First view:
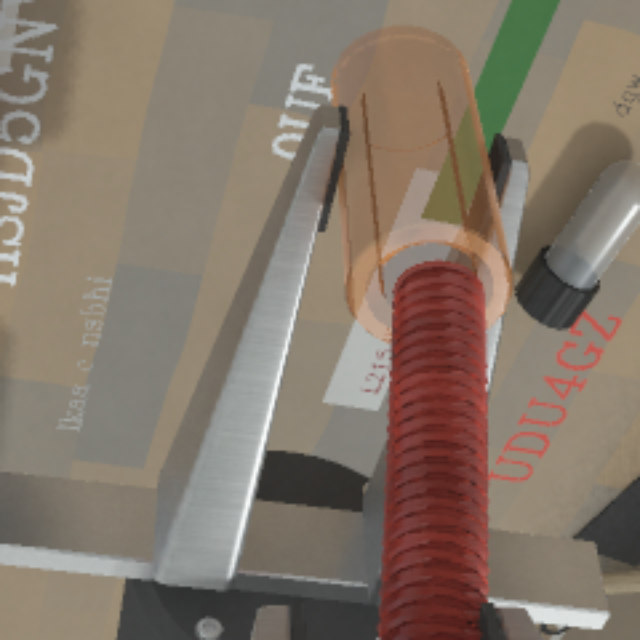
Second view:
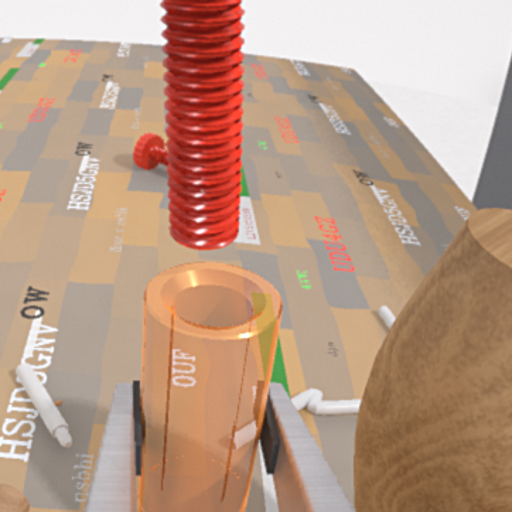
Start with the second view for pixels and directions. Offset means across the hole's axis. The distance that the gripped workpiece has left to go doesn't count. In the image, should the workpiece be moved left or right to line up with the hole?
Right

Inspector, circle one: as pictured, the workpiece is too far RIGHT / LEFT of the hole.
Left

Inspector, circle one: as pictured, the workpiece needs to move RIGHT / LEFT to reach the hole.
Right

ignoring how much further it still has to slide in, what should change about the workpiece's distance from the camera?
make it closer

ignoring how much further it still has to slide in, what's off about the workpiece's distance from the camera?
it's too far

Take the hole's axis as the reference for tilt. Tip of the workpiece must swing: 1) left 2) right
1

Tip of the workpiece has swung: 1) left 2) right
2

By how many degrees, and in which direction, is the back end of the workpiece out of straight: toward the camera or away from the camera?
6°, toward the camera

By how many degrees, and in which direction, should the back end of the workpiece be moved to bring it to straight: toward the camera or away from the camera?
6°, away from the camera

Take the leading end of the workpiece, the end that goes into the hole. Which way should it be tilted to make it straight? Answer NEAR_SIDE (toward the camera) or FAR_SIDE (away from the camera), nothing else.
NEAR_SIDE
